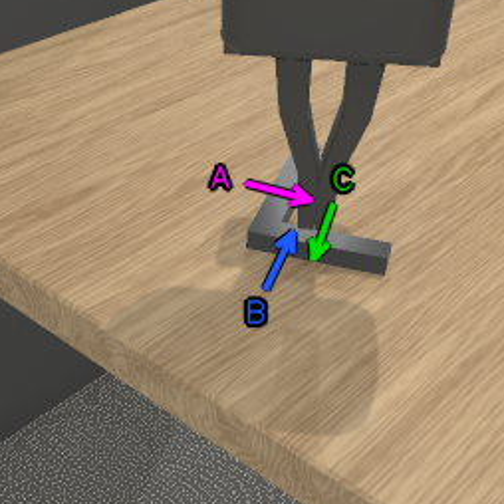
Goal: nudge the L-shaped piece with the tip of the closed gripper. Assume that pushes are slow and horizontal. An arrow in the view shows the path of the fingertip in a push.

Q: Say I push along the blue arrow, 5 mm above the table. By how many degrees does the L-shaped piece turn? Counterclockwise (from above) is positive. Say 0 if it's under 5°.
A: 0
